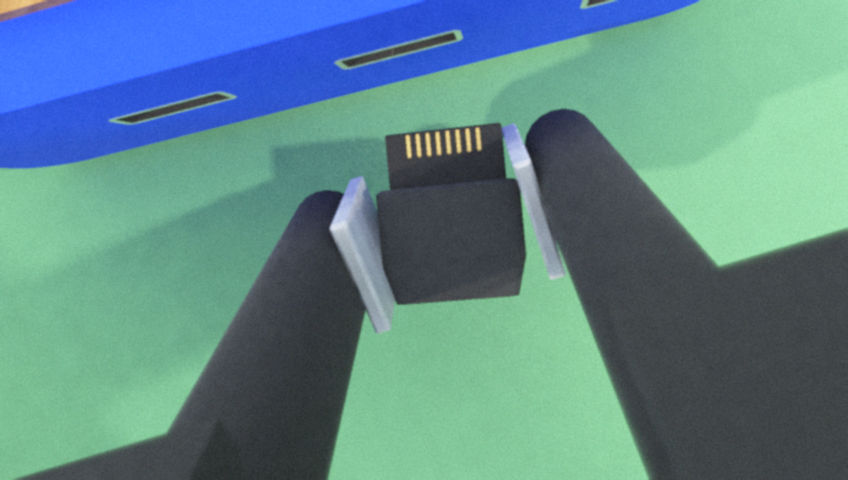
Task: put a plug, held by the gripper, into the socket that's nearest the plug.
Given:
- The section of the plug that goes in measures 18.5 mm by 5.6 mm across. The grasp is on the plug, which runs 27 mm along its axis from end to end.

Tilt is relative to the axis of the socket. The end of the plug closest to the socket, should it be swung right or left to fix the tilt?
It should be swung left.

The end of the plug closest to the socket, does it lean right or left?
It leans right.

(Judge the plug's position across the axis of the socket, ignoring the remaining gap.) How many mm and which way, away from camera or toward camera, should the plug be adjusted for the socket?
2.4 mm away from the camera.

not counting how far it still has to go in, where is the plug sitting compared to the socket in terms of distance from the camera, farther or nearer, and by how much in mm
nearer, 2.4 mm

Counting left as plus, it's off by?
-4.2 mm
